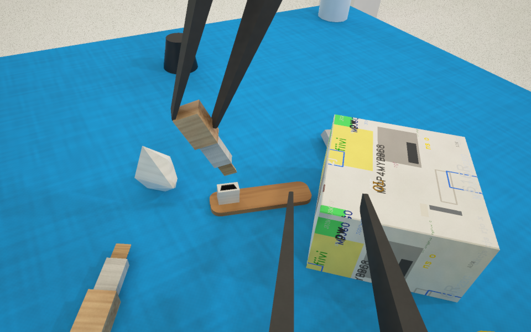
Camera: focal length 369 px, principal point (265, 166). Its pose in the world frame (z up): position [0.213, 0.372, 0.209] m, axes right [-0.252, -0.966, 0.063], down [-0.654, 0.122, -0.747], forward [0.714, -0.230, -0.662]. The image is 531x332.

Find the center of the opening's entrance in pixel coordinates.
(228, 187)
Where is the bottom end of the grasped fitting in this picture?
(230, 172)
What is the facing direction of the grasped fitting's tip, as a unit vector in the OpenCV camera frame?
[0.36, 0.60, 0.71]
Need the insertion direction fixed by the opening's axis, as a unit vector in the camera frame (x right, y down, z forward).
[-0.06, 0.75, 0.66]
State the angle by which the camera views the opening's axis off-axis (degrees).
45
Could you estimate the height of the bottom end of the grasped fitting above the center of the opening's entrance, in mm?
16.4
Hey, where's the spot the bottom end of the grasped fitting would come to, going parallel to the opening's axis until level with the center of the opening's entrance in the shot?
(230, 189)
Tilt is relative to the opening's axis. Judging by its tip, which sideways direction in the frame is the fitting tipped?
Right
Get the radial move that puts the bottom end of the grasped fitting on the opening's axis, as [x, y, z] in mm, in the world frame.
[2.3, 1.6, 0.0]
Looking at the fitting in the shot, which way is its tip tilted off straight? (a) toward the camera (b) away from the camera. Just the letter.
b
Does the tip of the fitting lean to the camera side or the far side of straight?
It leans to the far side, by 7°.
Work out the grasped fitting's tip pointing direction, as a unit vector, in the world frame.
[0.02, -0.44, -0.90]
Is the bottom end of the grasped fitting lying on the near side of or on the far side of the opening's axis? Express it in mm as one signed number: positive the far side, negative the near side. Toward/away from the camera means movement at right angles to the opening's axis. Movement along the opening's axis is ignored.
-2.0
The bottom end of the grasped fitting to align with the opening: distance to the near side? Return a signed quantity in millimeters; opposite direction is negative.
-2.0
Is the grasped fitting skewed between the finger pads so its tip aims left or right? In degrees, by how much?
45° right
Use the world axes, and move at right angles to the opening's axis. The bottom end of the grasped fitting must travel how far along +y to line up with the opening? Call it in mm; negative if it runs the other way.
1.6
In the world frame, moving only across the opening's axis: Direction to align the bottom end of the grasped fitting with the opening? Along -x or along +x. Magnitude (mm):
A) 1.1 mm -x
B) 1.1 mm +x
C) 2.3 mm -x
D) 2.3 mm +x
D
